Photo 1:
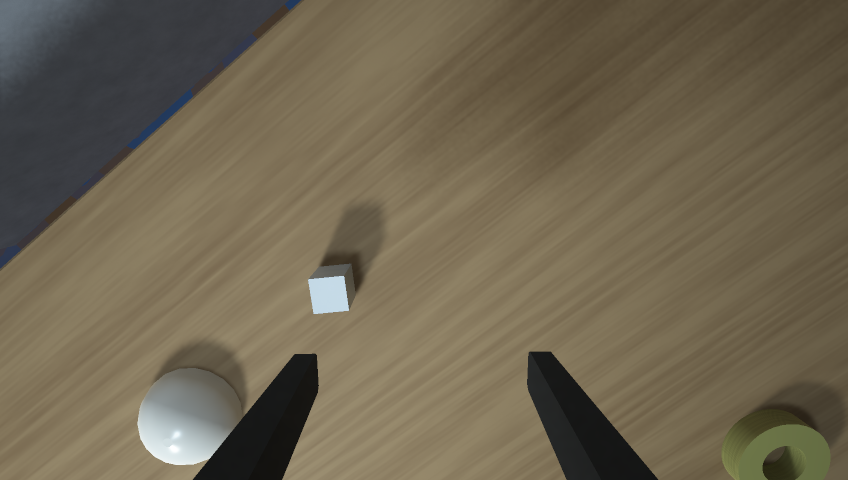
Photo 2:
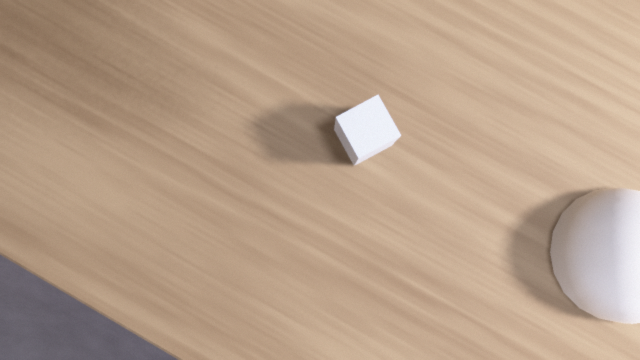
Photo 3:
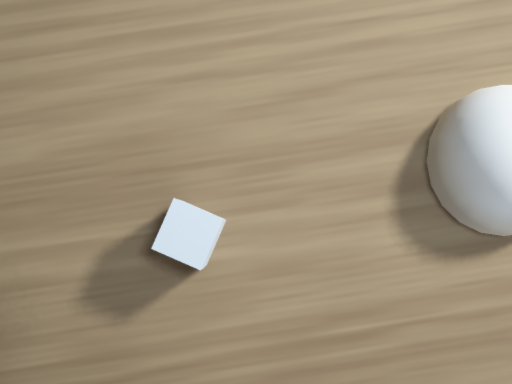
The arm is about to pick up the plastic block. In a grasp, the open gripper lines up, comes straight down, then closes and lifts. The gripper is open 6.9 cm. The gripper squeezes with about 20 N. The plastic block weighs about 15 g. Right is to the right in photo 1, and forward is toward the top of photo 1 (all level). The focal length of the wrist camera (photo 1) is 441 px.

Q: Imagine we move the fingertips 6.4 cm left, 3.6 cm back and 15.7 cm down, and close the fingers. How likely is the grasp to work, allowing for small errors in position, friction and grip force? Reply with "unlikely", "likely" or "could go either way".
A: likely

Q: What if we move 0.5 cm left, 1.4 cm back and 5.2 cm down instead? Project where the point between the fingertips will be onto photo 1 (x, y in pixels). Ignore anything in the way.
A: [411, 341]

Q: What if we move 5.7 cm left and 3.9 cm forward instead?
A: [239, 254]

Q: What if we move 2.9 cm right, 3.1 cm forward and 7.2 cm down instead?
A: [482, 235]

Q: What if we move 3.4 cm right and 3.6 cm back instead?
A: [520, 466]
